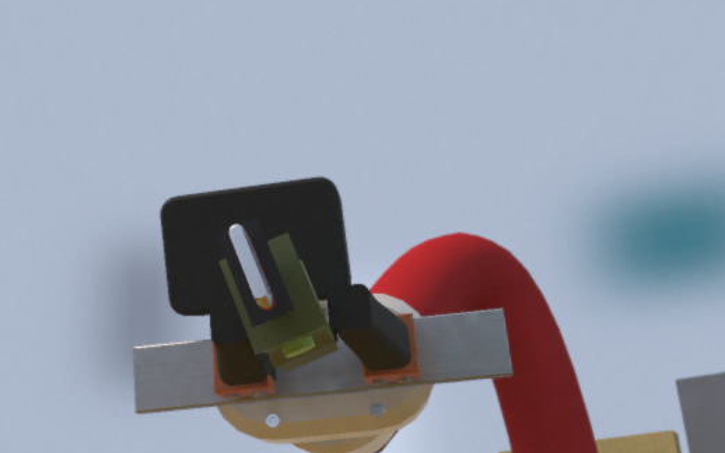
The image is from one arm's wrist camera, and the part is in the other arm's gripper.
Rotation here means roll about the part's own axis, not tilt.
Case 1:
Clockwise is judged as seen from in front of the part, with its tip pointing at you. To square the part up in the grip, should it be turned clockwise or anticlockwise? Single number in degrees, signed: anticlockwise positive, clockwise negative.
-17
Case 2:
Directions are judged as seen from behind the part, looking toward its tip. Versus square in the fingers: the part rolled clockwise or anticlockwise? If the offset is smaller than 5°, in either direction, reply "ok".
clockwise
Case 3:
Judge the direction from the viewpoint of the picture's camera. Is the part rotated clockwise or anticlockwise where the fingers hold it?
anticlockwise
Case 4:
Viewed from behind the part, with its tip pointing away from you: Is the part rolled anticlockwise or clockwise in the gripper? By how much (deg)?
17° clockwise
